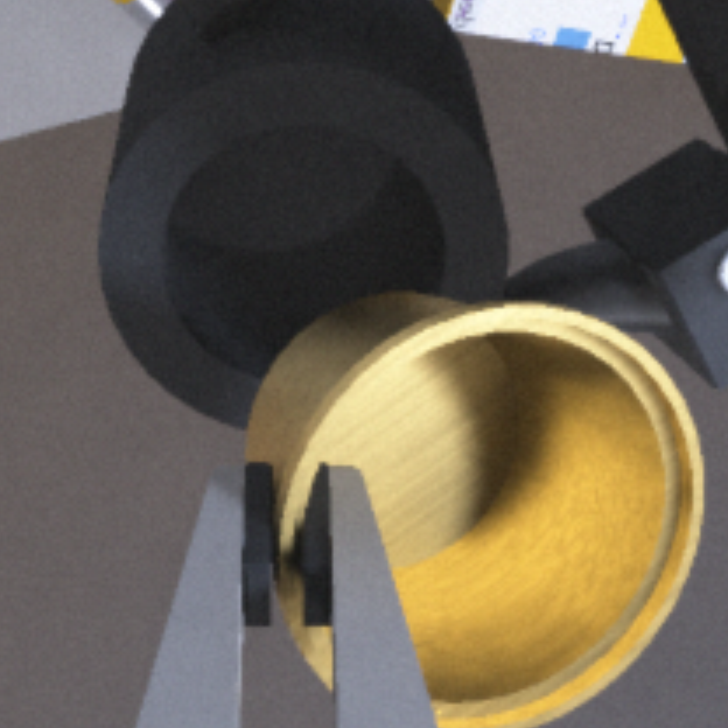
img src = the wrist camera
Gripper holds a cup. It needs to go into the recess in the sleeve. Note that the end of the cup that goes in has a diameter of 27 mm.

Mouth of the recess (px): (303, 259)
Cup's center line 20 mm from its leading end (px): (476, 512)
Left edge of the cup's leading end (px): (246, 462)
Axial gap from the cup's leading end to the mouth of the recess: 34.7 mm
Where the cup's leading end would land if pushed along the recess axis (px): (373, 275)
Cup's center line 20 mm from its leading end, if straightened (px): (398, 558)

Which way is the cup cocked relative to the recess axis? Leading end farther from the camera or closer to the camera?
Farther

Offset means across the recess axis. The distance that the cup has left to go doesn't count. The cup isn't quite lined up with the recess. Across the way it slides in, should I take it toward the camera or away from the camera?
toward

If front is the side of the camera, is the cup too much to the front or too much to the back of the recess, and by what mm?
Too much to the back, 2.3 mm.

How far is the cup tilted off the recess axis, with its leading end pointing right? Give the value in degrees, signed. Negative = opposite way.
-19

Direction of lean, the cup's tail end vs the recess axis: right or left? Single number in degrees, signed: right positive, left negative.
19
